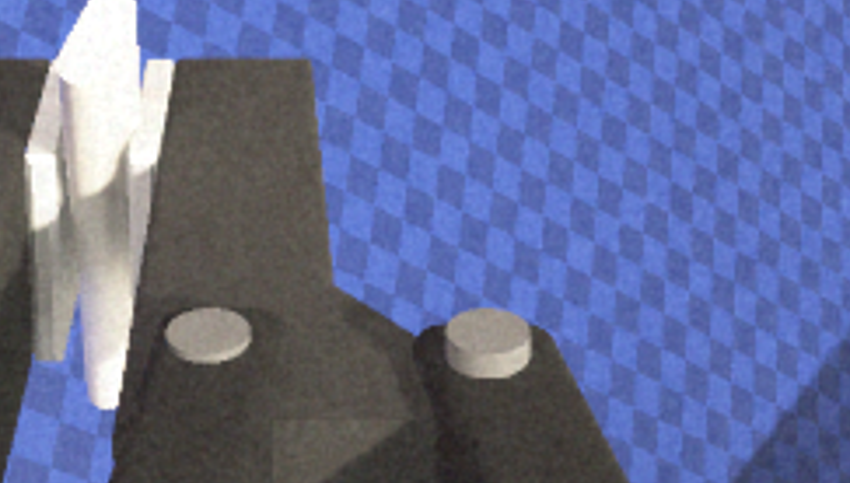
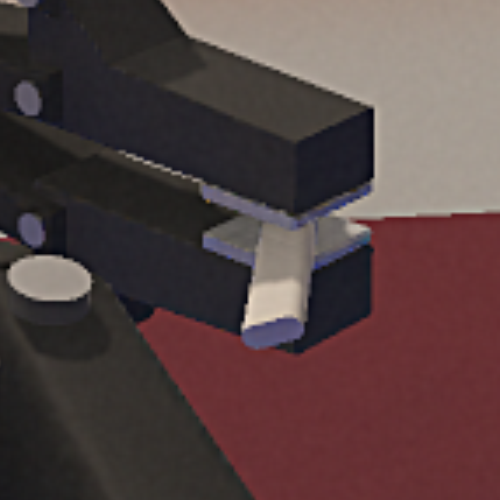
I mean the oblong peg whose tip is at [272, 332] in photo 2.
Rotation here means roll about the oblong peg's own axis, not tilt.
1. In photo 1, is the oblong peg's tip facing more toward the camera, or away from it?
away

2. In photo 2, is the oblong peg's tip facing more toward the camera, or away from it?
toward

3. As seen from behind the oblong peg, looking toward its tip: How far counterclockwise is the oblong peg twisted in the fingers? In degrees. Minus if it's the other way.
-22

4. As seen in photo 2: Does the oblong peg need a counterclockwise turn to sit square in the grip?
no
